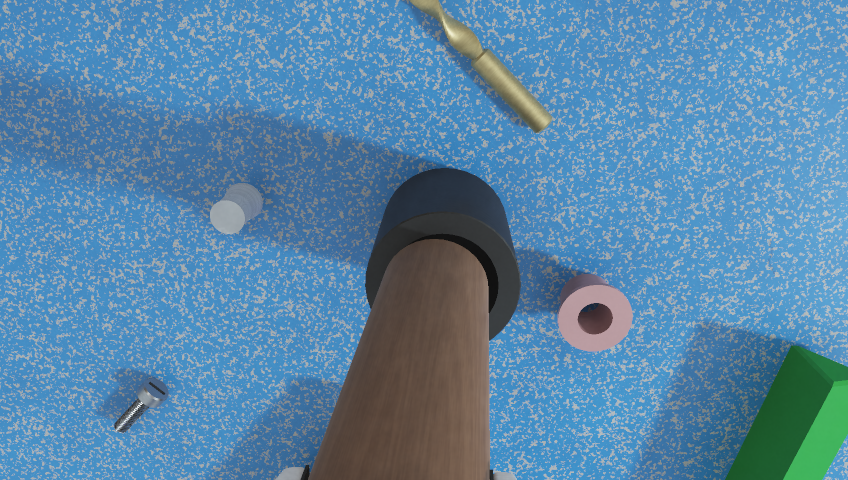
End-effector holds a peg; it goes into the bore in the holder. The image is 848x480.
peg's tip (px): [435, 288]
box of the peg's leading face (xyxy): [383, 239, 488, 335]
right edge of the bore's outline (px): [498, 289]
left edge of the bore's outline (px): [387, 283]
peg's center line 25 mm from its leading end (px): [428, 326]
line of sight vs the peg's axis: 24 deg
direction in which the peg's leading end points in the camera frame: [0.08, -0.33, 0.94]
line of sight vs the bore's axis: 24 deg

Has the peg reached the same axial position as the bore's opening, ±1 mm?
yes
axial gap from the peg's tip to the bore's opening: 1 mm
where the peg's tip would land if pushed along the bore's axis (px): [435, 287]

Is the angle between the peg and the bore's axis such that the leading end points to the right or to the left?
right

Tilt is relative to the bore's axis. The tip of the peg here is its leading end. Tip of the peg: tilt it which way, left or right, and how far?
3° to the left

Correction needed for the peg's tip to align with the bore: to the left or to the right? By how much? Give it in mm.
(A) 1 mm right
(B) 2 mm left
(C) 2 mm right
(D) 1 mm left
C
